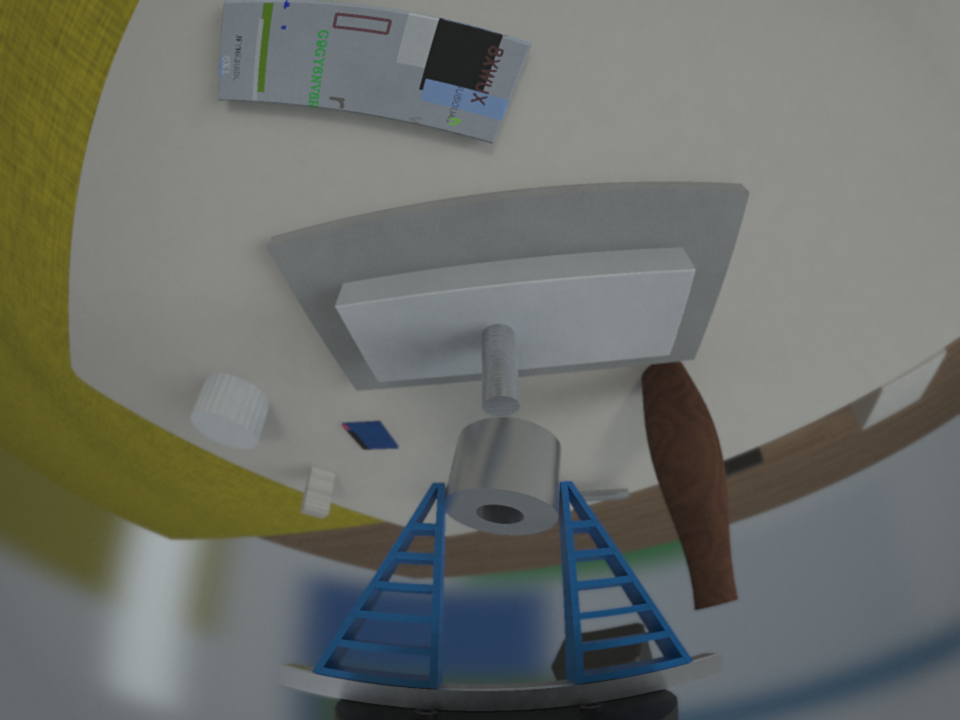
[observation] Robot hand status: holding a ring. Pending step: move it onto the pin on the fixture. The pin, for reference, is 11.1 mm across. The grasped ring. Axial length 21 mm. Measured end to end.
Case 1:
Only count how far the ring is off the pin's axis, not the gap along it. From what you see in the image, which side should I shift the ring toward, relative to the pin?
The left
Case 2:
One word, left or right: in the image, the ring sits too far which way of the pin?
right
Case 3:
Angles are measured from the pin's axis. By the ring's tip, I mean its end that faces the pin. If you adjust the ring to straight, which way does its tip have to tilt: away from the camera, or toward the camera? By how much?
Toward the camera, 7 degrees
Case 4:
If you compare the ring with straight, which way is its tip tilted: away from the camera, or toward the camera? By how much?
Away from the camera, 7 degrees
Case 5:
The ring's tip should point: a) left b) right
a
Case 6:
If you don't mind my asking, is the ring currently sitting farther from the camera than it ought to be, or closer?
farther
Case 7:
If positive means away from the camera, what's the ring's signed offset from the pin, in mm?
+3.1 mm
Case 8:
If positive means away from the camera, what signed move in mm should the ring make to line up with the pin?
-3.1 mm
